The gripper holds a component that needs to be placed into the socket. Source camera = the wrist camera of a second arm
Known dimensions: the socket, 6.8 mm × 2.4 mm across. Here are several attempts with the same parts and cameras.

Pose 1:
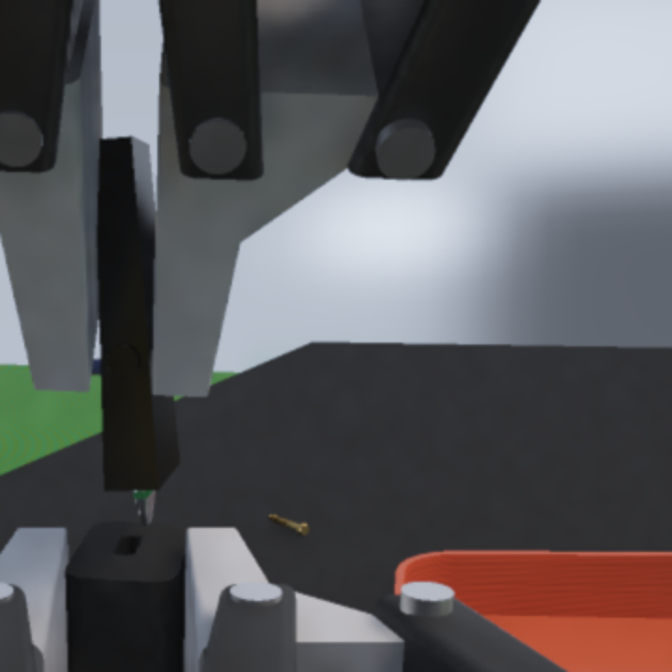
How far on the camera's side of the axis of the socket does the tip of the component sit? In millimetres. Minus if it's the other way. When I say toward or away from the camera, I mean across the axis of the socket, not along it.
+1.0
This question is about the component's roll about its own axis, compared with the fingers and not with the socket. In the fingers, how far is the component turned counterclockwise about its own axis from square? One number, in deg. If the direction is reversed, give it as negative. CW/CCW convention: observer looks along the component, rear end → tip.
-8
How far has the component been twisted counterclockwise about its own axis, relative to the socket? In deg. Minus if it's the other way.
-1
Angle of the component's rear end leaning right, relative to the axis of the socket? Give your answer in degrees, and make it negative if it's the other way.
-3
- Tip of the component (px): (147, 522)
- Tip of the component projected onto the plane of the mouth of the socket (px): (147, 547)

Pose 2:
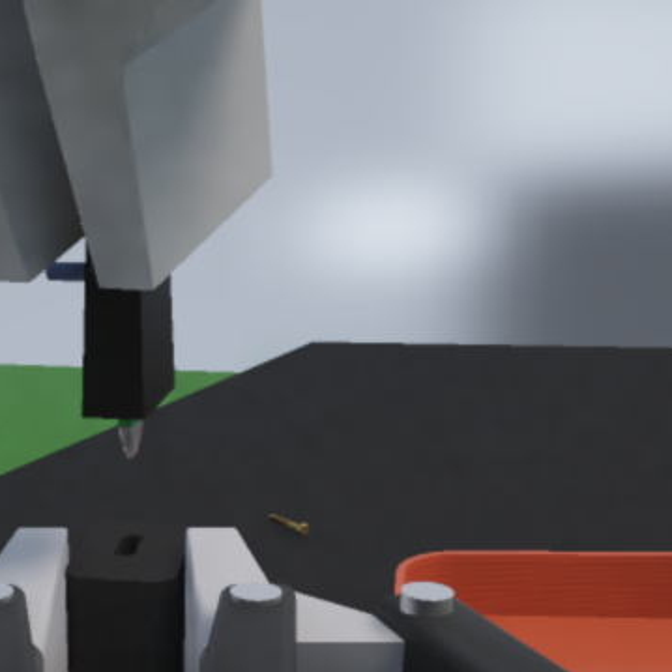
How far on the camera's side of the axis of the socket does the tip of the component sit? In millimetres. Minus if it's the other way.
+12.0
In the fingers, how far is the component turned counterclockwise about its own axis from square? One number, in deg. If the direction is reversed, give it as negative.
+21
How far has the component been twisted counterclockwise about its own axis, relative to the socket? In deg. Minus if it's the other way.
-4
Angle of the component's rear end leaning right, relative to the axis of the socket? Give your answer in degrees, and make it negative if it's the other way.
0
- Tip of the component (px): (131, 454)
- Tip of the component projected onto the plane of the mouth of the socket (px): (132, 583)
